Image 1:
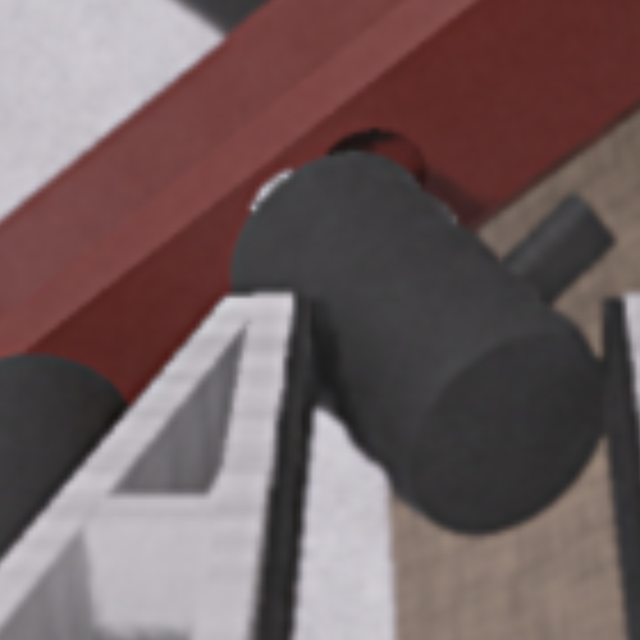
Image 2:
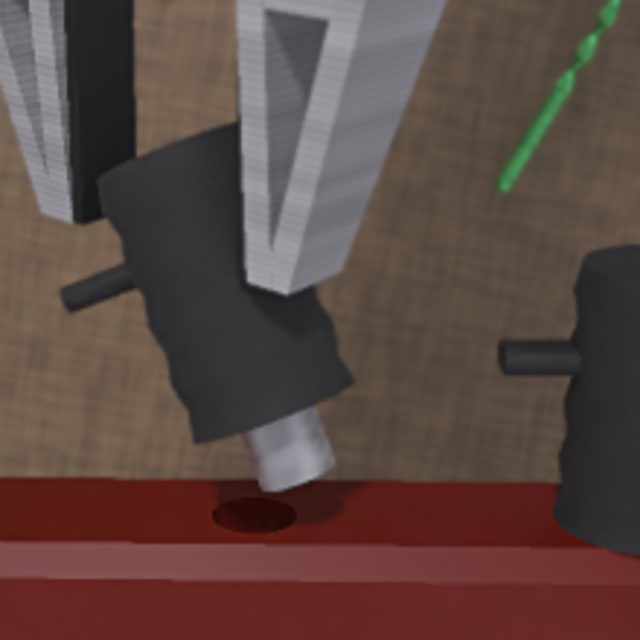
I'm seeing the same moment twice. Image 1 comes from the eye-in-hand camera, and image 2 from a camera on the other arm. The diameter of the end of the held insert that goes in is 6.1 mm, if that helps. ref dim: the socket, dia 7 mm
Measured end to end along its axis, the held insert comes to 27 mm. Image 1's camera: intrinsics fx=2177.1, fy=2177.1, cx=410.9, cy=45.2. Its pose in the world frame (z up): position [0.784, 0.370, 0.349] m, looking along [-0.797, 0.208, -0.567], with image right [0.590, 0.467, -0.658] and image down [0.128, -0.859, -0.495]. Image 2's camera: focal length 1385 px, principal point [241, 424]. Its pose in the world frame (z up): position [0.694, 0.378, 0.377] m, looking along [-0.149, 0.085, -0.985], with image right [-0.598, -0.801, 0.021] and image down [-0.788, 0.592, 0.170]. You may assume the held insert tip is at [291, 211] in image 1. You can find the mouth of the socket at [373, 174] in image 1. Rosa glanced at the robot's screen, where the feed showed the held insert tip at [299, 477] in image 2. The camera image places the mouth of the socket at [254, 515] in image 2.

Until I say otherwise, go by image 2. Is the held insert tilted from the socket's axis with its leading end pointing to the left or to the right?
Right

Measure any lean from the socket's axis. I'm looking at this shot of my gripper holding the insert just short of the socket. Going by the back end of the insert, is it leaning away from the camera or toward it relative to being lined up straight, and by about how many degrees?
Away from the camera, 14°

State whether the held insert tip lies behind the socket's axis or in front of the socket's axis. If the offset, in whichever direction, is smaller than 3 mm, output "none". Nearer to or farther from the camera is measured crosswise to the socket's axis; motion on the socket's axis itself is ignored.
In front

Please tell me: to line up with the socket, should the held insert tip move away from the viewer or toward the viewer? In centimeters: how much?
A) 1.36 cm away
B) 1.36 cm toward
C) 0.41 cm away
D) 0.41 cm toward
C

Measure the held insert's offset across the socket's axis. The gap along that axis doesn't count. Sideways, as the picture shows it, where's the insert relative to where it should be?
Too far right

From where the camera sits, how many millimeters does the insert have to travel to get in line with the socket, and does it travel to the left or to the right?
3.5 mm, to the left
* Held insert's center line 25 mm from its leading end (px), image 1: [497, 421]
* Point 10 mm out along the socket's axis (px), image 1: [380, 265]
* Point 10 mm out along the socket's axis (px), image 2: [255, 399]
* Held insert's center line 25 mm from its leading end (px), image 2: [181, 170]
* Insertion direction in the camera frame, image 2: [0.00, 0.93, 0.37]
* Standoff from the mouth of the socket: 0.51 cm
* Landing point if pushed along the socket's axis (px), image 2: [298, 537]
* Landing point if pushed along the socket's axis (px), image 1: [290, 166]

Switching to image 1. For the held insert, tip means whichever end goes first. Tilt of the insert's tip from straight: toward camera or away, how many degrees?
Away, 3°

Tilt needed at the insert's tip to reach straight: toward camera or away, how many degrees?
Toward, 3°
